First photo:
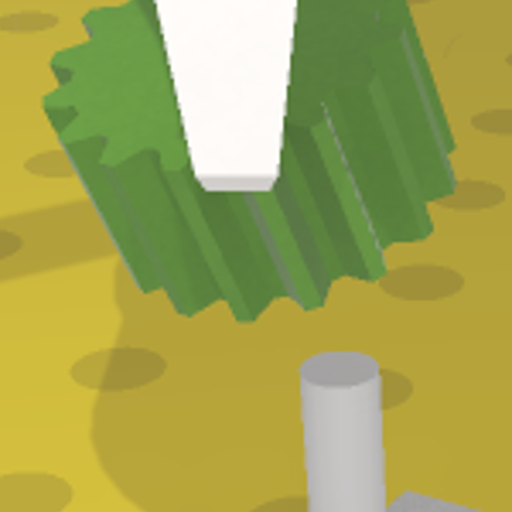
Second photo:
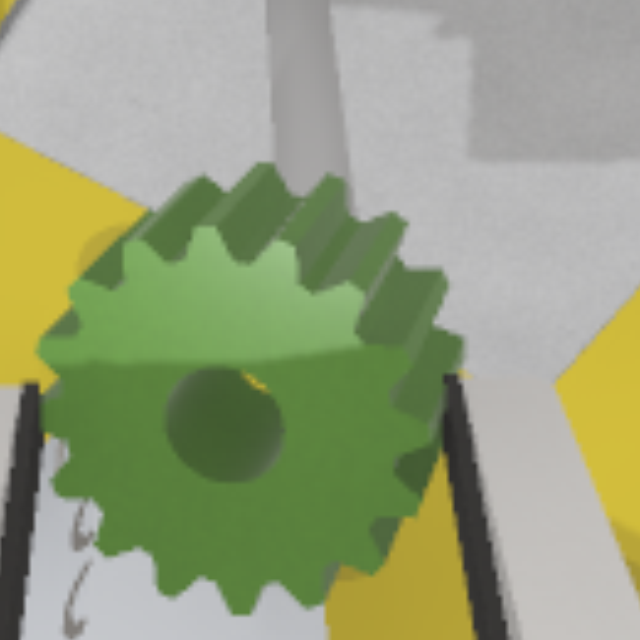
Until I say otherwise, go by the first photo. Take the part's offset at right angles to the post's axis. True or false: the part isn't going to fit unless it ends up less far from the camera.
False

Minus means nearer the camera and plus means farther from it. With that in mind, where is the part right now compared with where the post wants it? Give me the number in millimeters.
-3.5 mm

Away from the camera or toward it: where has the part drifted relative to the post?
Toward it

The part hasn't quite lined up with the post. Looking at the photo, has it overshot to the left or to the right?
It has overshot to the left.

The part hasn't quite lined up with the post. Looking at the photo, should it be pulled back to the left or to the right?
It should be pulled back to the right.

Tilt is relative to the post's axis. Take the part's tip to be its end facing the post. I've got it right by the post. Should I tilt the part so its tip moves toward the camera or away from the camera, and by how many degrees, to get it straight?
Tip toward the camera, 16°

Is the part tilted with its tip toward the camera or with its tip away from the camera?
It's tilted 16° with its tip away from the camera.

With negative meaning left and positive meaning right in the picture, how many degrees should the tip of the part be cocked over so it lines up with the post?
-15°
